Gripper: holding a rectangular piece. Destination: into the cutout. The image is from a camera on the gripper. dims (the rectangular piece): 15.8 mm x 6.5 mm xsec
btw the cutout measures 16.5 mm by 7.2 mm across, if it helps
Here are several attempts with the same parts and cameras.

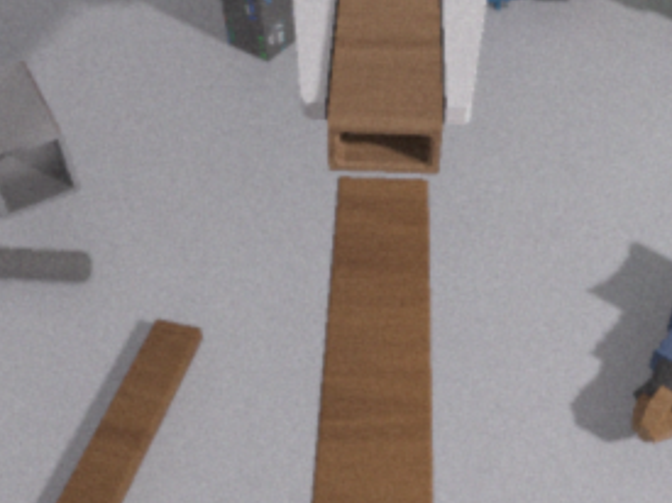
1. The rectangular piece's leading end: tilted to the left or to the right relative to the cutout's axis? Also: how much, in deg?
0°
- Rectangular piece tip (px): (382, 190)
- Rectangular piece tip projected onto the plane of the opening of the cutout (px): (384, 150)

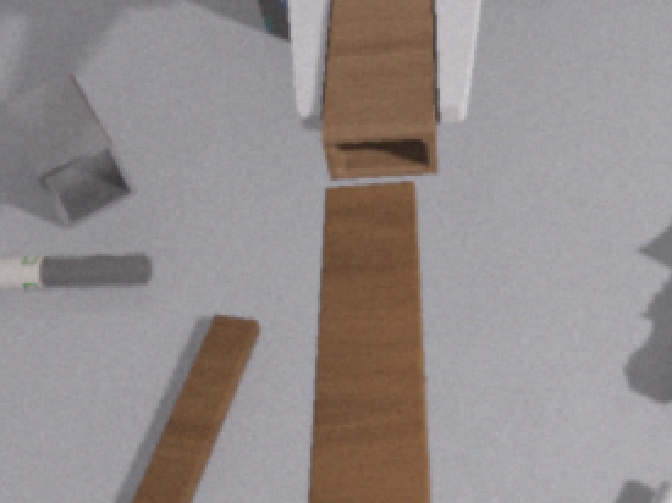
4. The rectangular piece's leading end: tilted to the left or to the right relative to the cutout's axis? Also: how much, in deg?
Left, 1°
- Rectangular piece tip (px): (371, 196)
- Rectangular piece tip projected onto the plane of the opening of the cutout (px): (373, 150)

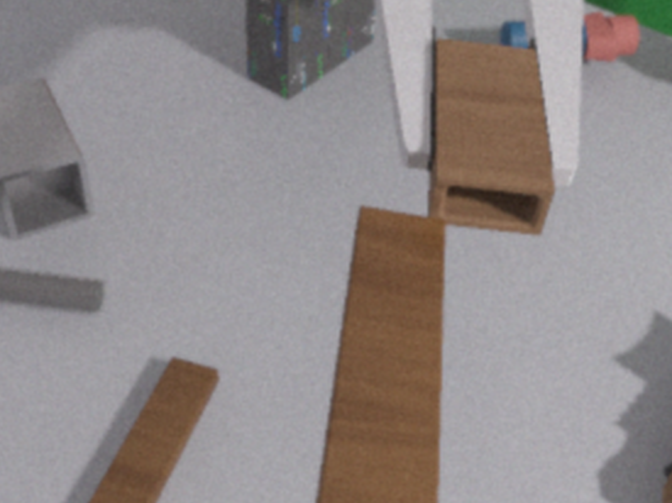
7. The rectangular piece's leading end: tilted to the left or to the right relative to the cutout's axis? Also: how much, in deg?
Right, 1°
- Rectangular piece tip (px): (400, 226)
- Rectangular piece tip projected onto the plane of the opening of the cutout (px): (400, 223)

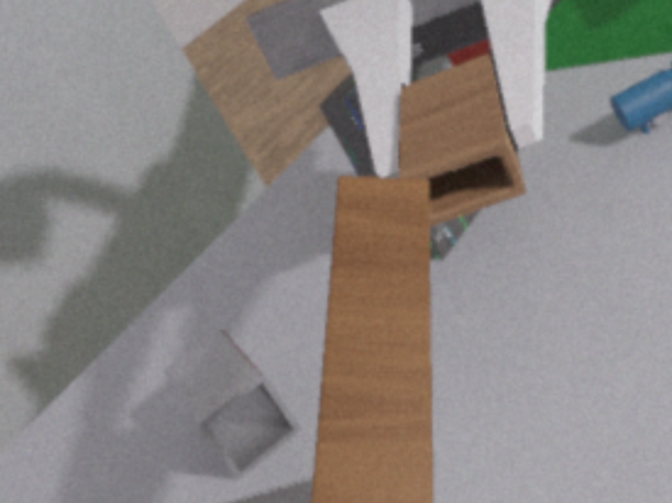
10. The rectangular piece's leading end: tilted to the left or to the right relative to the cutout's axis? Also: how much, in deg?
Right, 1°
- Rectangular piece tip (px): (382, 190)
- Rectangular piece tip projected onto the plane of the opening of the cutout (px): (383, 170)

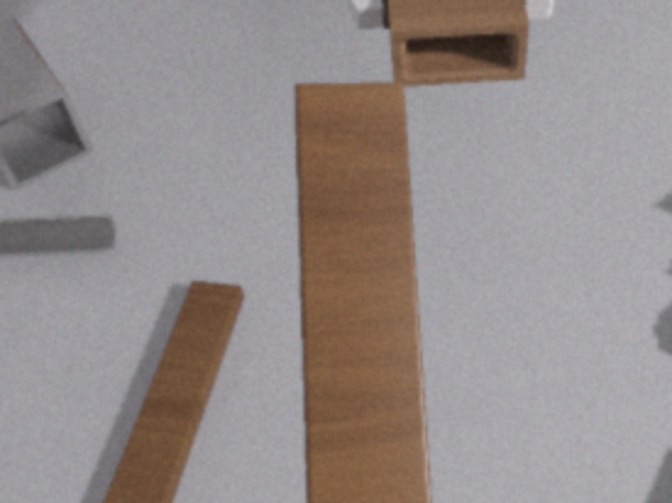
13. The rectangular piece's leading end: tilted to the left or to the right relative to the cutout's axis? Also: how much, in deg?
Right, 1°
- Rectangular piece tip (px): (348, 90)
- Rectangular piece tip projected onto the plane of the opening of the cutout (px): (347, 56)

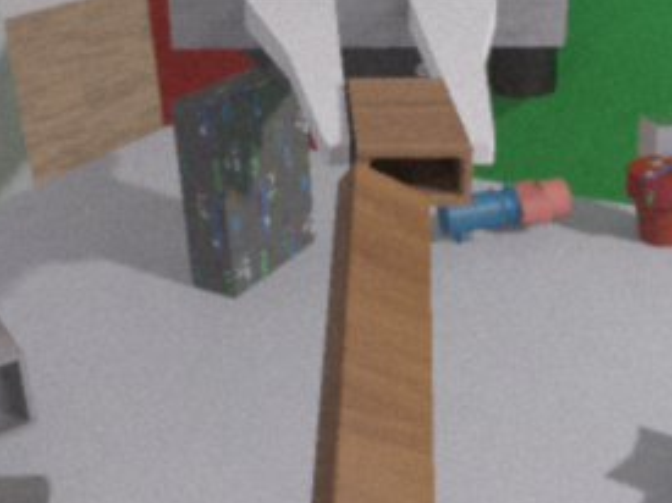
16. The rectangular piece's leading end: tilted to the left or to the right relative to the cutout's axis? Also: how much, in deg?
Right, 10°
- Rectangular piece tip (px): (383, 190)
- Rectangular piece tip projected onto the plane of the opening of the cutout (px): (382, 180)

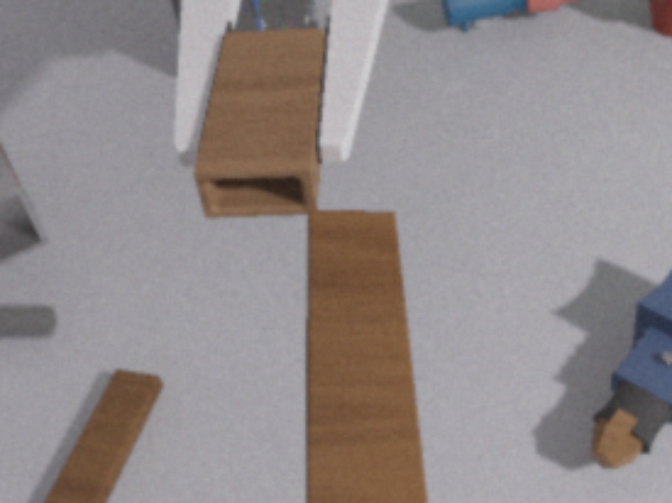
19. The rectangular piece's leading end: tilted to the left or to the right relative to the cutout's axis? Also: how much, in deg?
Left, 3°
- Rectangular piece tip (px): (351, 224)
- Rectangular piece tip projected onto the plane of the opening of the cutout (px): (351, 212)

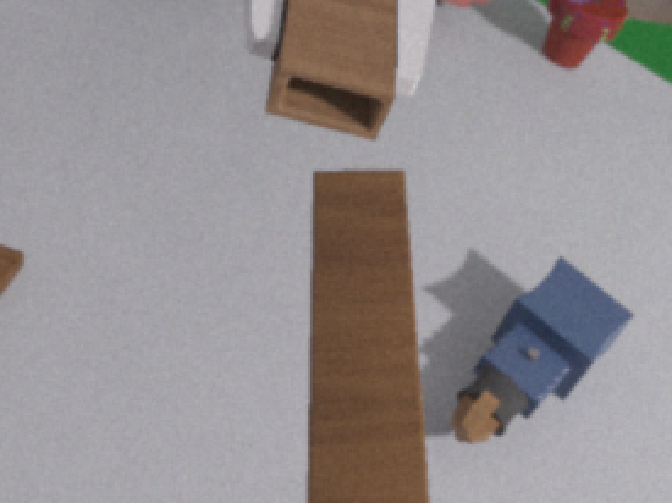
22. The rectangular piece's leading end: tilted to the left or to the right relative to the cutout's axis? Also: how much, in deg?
Left, 3°
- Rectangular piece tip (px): (359, 182)
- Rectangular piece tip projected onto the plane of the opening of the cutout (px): (360, 138)
